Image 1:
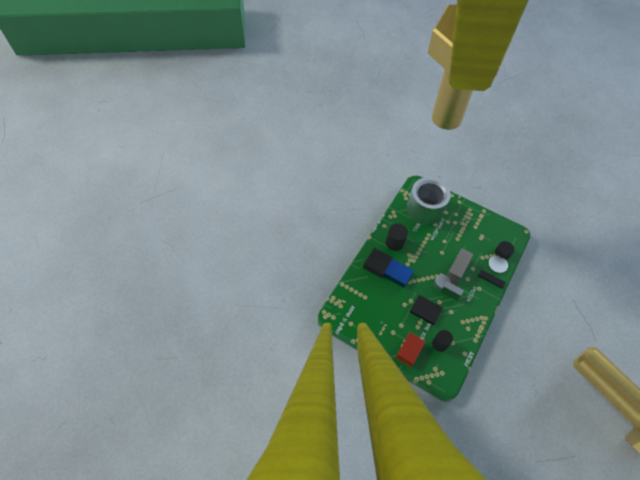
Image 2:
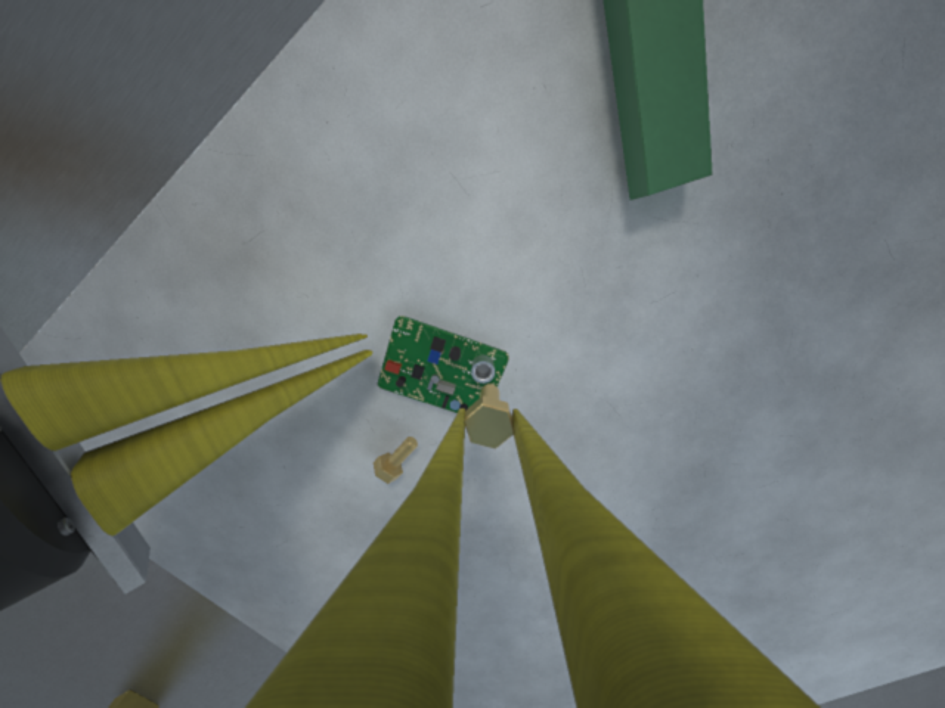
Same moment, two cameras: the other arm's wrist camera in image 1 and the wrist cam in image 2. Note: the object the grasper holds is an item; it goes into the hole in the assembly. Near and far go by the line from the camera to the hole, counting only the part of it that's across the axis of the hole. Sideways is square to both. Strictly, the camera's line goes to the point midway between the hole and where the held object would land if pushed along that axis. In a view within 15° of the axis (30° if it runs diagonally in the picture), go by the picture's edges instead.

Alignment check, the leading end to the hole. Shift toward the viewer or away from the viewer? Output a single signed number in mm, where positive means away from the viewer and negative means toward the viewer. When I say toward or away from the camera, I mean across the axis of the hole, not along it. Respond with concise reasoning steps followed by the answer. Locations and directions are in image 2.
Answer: Image 2: leading end at [490, 392], hole at [483, 372]
Image 1: leading end at [446, 120], hole at [431, 192]
Let g be the gap along the axis, d the offset away from image 2's camera, and s the offset to the right in image 2
s ≈ 3.1 mm
In image 2 it looks 9.4 mm out along the axis: 0.39 g + 0.92 d - 0.02 s = 9.4
In image 1 it looks 20.9 mm out along the axis: 0.62 g + 0.2 d + 0.76 s = 20.9
Solving: g = 30.8 mm, d = -2.8 mm
=> 2.8

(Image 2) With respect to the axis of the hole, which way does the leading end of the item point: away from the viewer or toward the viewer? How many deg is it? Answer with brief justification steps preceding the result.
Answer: Leading end at [490, 392]
30 mm back along its center line: [489, 424]
If it were straight, that would be at [492, 427]
The difference has a component of 2.4 px toward the viewer
At about 2.25 px/mm, that's 2.4 / 2.25 = 1.1 mm
Its rear end leans asin(1.1 / 30) = 2° that way, so its leading end points away from the viewer
=> Away, 2°

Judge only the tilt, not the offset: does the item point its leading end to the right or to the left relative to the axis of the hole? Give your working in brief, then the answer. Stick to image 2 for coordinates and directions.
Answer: Leading end at [490, 392]
30 mm back along its center line: [489, 424]
If it were straight, that would be at [492, 427]
The difference has a component of 3.0 px to the left
At about 2.61 px/mm, that's 3.0 / 2.61 = 1.1 mm
Its rear end leans asin(1.1 / 30) = 2° that way, so its leading end points to the right
=> Right

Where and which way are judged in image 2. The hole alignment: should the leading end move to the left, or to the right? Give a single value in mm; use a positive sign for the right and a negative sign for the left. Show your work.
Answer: Leading end at [490, 392], hole at [483, 372]
Gap along the axis ≈ 30.8 mm
Pushed straight in, it lands at [488, 367]
Its miss has a component of 5.4 px to the right
Scale that way ≈ 1.77 px/mm
Offset = 5.4 / 1.77 = 3.1 mm
=> -3.1
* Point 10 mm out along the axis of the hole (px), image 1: [438, 174]
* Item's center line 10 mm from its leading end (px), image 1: [454, 95]
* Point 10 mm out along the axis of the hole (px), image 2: [483, 379]
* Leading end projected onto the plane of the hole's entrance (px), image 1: [423, 184]

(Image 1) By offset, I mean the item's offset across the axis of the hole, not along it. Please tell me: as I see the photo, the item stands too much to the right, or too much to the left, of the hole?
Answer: Too much to the left

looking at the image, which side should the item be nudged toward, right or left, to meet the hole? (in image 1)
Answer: right
